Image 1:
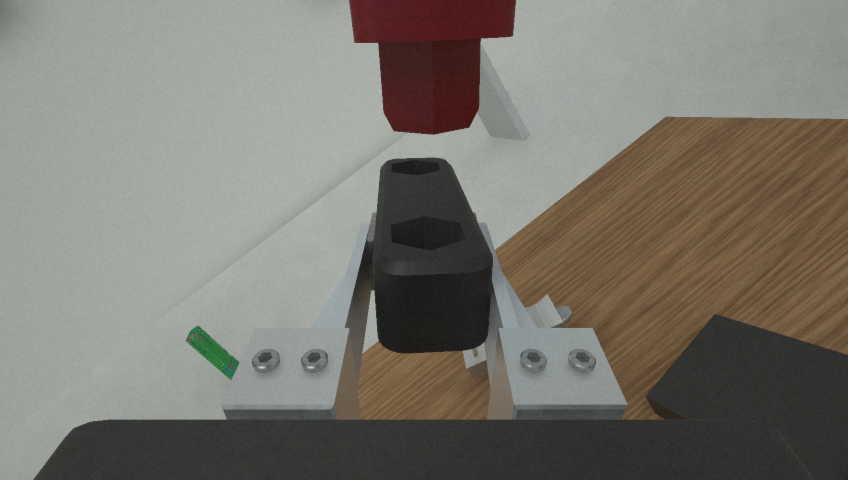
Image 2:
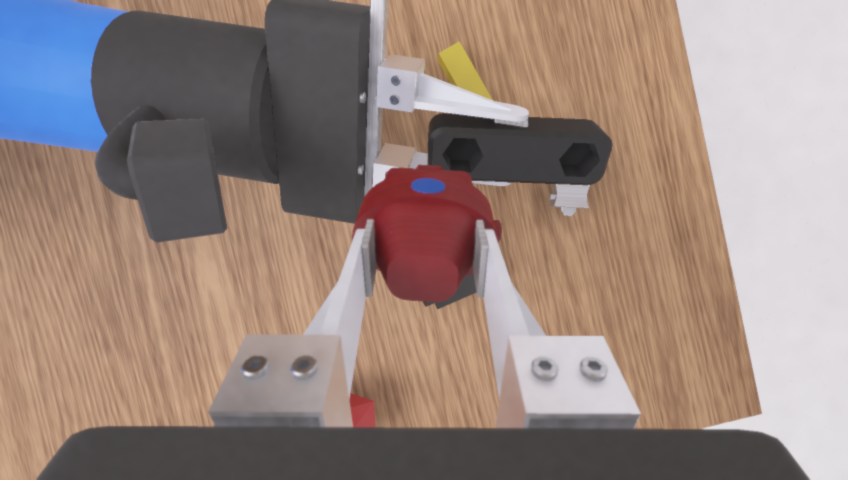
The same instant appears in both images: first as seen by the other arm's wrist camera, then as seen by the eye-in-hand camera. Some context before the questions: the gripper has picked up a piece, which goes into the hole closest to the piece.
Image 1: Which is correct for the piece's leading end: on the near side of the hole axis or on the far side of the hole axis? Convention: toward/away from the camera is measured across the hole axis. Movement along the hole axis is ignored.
near side
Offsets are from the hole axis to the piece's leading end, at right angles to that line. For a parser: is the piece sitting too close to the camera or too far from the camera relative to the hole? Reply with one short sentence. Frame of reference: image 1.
It is too close to the camera.
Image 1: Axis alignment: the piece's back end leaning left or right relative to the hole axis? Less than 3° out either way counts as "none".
none
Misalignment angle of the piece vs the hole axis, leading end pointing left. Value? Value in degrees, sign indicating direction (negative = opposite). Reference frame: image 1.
-1
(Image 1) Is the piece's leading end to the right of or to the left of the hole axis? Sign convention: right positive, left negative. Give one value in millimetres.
0.7
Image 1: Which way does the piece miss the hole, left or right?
right
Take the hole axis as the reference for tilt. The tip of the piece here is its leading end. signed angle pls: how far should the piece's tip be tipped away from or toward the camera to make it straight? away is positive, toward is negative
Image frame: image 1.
-2°
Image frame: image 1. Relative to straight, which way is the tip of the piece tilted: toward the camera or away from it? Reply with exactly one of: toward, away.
away
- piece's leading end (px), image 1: [430, 124]
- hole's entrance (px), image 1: [426, 231]
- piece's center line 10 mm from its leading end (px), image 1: [428, 59]
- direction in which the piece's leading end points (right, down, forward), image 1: [0.04, 0.89, 0.46]
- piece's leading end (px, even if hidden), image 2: [428, 179]
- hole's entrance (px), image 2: [462, 155]
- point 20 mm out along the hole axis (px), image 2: [466, 175]
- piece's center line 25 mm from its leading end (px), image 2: [426, 210]
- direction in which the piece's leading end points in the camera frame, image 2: [0.04, -0.53, 0.84]
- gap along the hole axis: 26.4 mm
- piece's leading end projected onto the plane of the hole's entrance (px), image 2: [428, 153]
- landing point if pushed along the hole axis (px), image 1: [430, 265]
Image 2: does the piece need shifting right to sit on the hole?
yes
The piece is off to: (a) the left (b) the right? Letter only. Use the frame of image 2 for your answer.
a
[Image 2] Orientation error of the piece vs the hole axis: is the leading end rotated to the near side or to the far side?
far side
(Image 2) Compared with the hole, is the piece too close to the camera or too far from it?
Too close
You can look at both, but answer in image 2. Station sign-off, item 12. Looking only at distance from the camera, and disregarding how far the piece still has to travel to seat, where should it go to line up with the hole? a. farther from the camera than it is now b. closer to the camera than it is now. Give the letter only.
a
